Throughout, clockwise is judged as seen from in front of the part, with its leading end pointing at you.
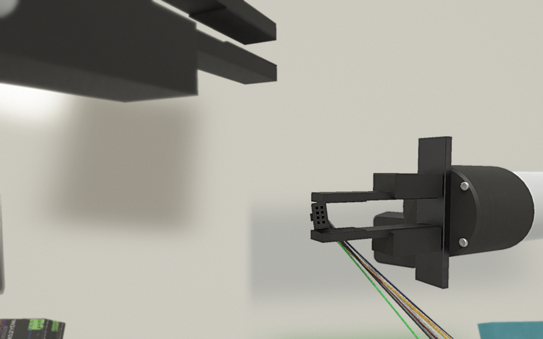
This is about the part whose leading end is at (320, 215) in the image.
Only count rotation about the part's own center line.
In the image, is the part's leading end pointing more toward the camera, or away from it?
toward
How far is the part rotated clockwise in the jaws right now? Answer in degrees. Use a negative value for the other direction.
-8
